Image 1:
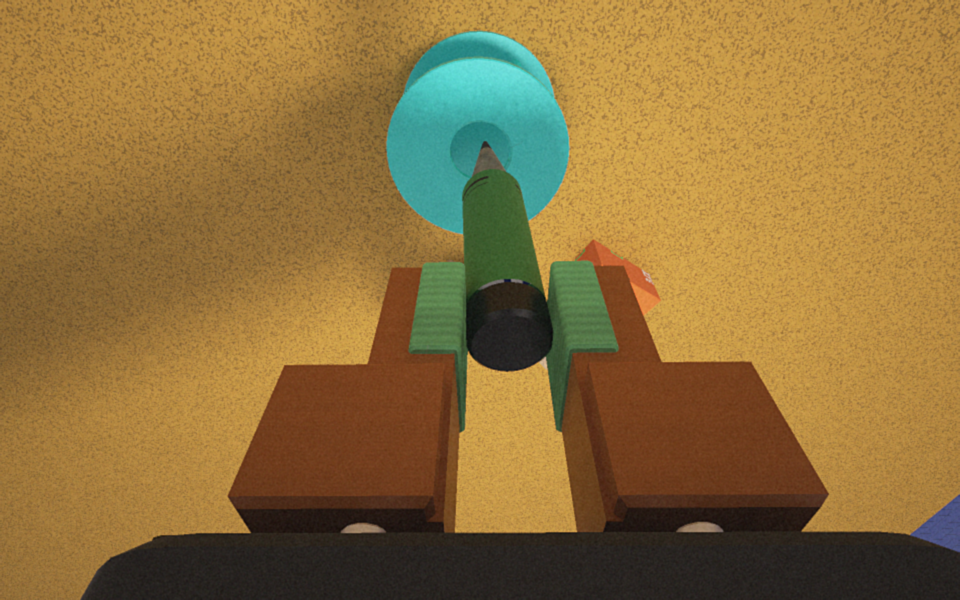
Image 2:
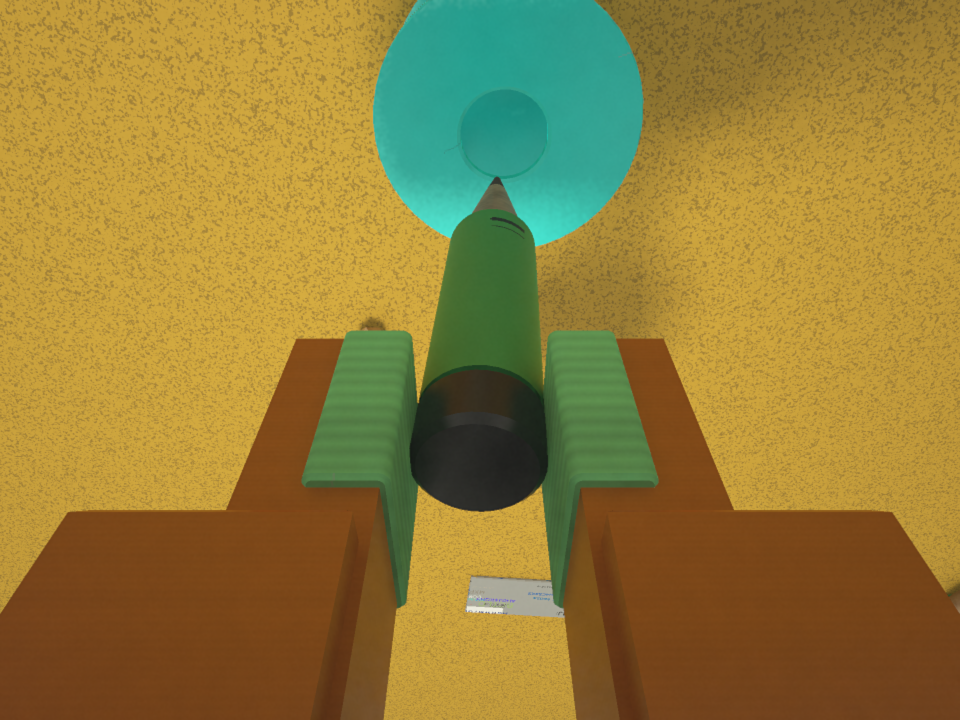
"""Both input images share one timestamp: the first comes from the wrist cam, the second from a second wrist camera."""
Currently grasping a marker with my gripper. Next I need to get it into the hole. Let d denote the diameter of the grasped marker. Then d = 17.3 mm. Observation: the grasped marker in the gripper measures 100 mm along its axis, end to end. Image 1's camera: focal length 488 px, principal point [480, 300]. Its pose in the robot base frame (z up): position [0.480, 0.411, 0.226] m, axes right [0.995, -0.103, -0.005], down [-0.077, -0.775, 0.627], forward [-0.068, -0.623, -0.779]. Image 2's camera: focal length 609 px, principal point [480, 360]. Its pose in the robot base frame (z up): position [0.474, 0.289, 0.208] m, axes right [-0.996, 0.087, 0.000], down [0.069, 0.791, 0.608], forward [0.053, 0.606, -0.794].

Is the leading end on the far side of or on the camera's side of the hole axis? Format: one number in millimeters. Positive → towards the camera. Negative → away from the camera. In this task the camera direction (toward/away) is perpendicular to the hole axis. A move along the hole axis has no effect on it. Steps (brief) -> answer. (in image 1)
Image 1: leading end at [485, 143], hole at [480, 153]
Image 2: leading end at [497, 179], hole at [504, 137]
Let g be the gap along the axis, d the offset away from image 1's camera, and s the offset to the right in image 1
s ≈ 1.9 mm
In image 1 it looks -3.3 mm out along the axis: 0.38 g + 0.93 d - 0.01 s = -3.3
In image 2 it looks 9.9 mm out along the axis: 0.3 g - 0.94 d - 0.13 s = 9.9
Solving: g = 10.0 mm, d = -7.6 mm
=> 7.6

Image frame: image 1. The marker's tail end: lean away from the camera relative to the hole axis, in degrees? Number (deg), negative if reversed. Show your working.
If it were straight, the marker would be seen about 21° from end-on
It's seen about 22° from end-on
Its tail end leans 22 - 21 = 1° away from the camera, so its leading end points towards the camera
=> 1

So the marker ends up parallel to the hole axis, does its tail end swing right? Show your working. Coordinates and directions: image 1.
Leading end at [485, 143]
50 mm back along its center line: [494, 215]
If it were straight, that would be at [485, 212]
The difference has a component of 8.6 px right
At about 3.67 px/mm, that's 8.6 / 3.67 = 2.3 mm
Its tail end leans asin(2.3 / 50) = 3° that way, so its leading end points left
=> no

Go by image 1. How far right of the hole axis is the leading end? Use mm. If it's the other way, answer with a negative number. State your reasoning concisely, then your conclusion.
Leading end at [485, 143], hole at [480, 153]
Gap along the axis ≈ 10.0 mm
Pushed straight in, it lands at [485, 133]
Its miss has a component of 5.0 px right
Scale that way ≈ 2.69 px/mm
Offset = 5.0 / 2.69 = 1.9 mm
=> 1.9
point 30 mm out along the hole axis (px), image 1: [479, 188]
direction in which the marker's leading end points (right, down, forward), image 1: [-0.04, -0.64, 0.77]
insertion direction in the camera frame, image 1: [0.01, -0.63, 0.78]
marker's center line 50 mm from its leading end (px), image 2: [490, 274]
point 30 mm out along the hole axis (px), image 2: [508, 180]
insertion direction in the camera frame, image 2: [0.00, -0.61, 0.79]
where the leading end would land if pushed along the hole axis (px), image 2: [496, 165]
